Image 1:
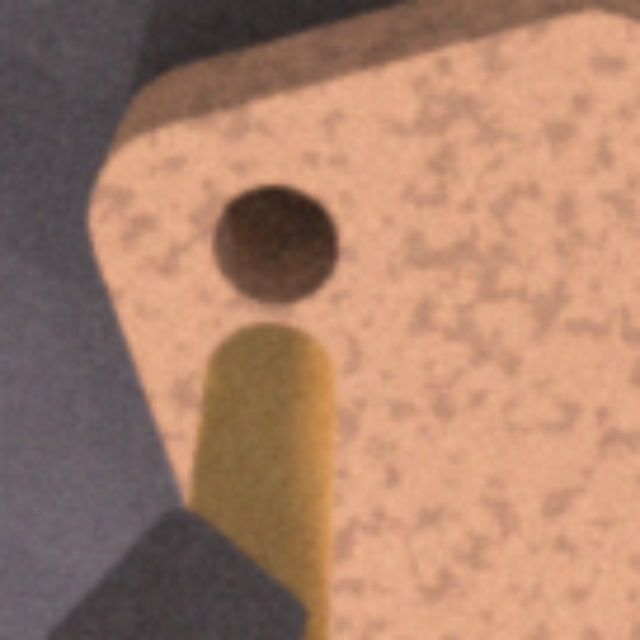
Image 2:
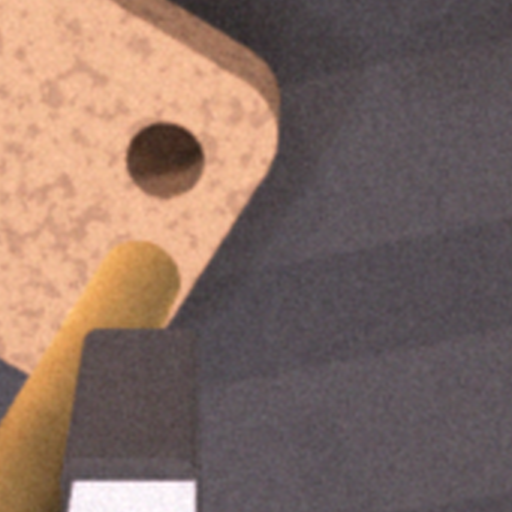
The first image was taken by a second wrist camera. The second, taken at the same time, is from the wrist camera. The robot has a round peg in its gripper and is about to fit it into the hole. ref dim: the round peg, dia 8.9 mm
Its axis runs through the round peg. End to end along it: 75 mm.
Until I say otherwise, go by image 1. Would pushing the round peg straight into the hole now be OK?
Not yet. Tilt the round peg's rear end 3° left and 4° toward the camera, pivoting on its tip. Move the round peg 2 mm left and 3 mm away from the camera. Then guide it straight in.
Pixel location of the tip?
(270, 383)
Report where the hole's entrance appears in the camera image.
(275, 245)
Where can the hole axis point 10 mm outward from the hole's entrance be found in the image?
(266, 288)
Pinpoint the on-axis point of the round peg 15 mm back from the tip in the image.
(261, 490)
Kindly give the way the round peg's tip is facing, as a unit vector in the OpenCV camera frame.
[-0.05, -0.47, 0.88]
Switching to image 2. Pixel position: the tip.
(139, 279)
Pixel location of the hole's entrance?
(165, 160)
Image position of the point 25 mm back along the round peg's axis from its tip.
(94, 362)
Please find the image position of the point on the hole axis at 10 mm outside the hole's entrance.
(158, 183)
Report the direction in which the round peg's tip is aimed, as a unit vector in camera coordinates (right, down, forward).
[0.13, -0.29, 0.95]
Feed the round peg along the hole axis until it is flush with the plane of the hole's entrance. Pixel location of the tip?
(165, 184)
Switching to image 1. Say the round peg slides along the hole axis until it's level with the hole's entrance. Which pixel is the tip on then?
(301, 217)
